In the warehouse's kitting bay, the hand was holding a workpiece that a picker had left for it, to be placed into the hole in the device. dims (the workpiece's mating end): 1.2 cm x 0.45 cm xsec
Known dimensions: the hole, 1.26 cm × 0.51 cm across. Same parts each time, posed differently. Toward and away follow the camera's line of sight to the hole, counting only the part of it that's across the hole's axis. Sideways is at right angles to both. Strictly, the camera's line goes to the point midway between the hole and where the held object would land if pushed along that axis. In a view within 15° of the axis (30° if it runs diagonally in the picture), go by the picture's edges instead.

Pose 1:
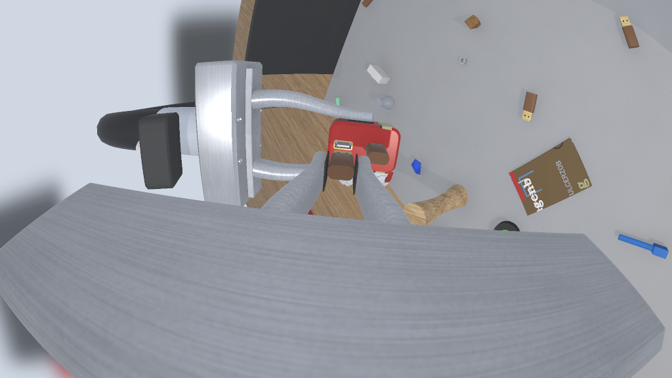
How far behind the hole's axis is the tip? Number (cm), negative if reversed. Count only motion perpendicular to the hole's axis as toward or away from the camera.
0.00

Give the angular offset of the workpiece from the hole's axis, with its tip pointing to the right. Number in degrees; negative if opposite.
0

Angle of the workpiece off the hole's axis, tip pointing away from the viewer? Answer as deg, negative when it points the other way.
0

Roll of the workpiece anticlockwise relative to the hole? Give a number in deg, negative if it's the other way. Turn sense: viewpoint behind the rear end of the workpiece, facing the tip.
0
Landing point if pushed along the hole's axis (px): [343, 145]
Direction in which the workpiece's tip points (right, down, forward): [0.05, -0.43, 0.90]

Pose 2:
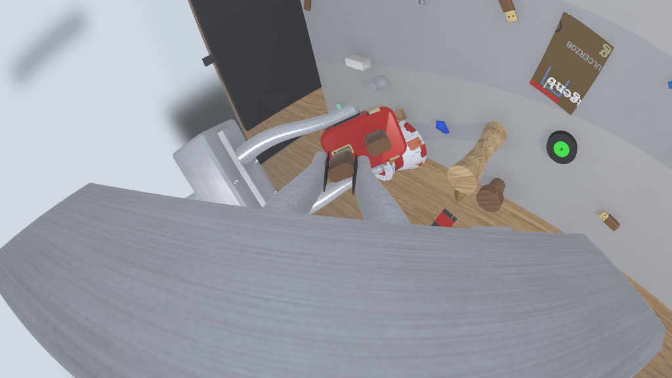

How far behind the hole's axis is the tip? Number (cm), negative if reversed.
+0.02

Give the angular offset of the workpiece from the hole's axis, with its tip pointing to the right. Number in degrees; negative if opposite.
0

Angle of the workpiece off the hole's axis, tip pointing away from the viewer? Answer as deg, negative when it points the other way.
0

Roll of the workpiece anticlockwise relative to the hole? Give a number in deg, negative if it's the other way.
0
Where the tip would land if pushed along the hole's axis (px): [342, 152]
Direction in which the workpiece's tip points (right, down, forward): [0.05, -0.42, 0.90]

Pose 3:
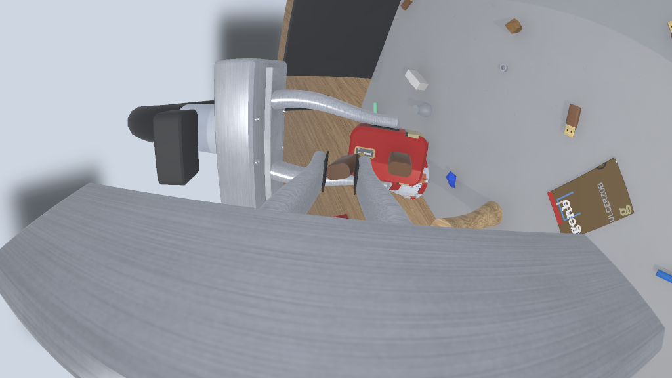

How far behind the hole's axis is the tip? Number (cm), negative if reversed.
+0.30

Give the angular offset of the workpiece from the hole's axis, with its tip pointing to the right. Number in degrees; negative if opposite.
+9

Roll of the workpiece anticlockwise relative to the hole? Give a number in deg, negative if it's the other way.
+23
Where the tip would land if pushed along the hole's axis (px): [358, 153]
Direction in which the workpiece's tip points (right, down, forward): [0.37, -0.35, 0.86]

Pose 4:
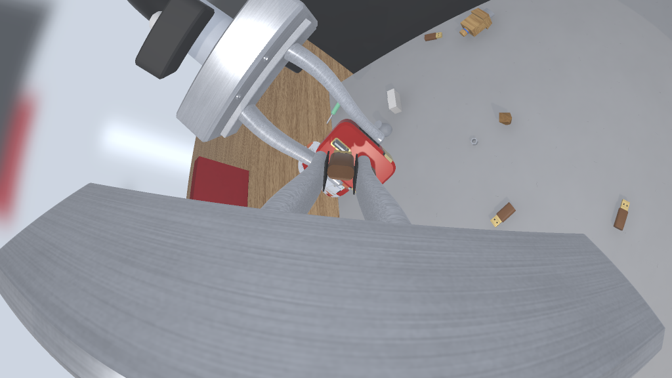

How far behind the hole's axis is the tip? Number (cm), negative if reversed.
+0.17

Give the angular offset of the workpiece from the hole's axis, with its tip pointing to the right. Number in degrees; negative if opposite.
-2

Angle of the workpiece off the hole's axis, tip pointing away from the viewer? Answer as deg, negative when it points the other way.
-1

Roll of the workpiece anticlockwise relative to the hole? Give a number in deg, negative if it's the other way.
+36
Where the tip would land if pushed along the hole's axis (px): [343, 149]
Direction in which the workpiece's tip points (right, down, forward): [0.05, -0.42, 0.90]

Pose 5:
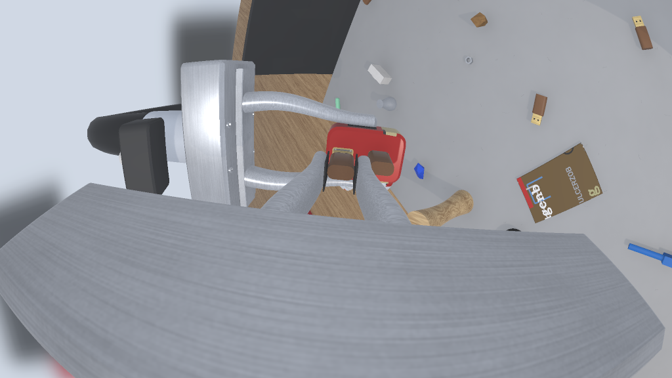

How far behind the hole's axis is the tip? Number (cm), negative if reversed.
0.00

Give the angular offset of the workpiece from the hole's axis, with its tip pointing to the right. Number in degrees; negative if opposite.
0

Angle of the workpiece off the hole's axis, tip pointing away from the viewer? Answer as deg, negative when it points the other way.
0

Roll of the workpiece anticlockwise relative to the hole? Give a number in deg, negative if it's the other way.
0
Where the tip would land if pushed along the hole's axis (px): [342, 152]
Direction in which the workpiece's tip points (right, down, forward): [0.05, -0.42, 0.90]

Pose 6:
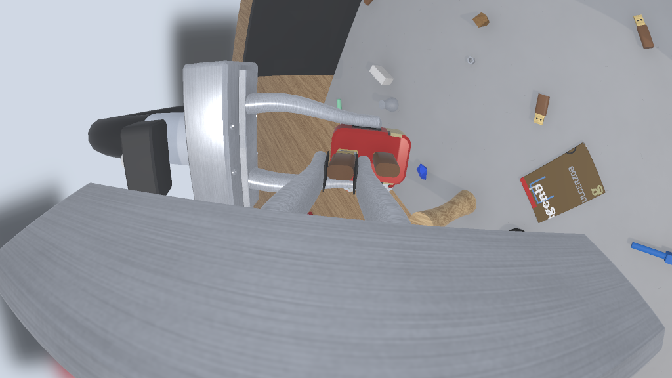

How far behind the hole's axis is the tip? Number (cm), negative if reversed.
-0.02

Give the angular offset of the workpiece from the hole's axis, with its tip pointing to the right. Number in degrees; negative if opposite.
+4

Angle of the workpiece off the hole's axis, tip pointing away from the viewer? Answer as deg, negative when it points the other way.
0

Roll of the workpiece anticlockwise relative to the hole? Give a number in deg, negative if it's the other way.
+4
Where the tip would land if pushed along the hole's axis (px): [345, 153]
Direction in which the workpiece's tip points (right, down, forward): [0.12, -0.41, 0.90]

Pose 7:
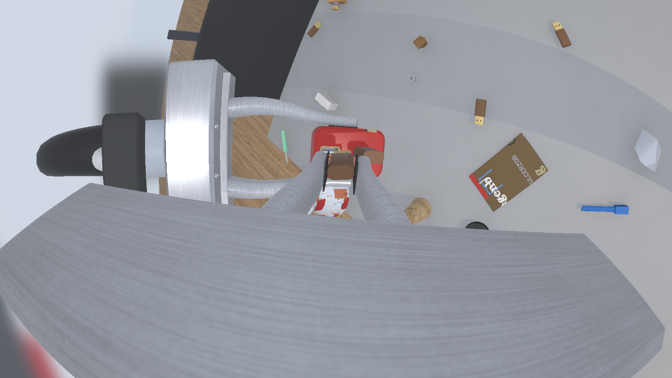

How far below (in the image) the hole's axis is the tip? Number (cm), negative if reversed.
+0.04

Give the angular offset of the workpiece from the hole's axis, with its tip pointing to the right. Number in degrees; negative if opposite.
+16

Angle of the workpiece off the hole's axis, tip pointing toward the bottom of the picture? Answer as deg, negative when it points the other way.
-10

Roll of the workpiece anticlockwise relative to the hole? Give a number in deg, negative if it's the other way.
+9
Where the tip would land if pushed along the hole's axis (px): [338, 151]
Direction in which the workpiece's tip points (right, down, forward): [0.05, -0.42, 0.90]

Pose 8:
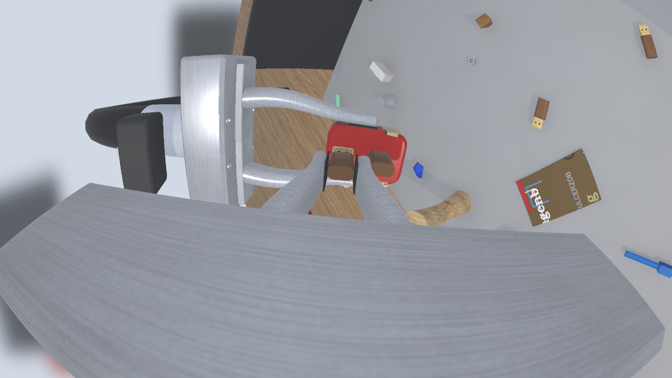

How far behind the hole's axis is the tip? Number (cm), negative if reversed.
0.00

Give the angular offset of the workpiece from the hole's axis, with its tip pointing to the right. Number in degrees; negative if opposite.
0

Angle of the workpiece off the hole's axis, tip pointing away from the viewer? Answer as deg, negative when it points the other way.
-1

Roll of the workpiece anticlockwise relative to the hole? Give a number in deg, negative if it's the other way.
+2
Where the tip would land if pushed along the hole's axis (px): [342, 152]
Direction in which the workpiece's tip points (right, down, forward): [0.06, -0.46, 0.89]
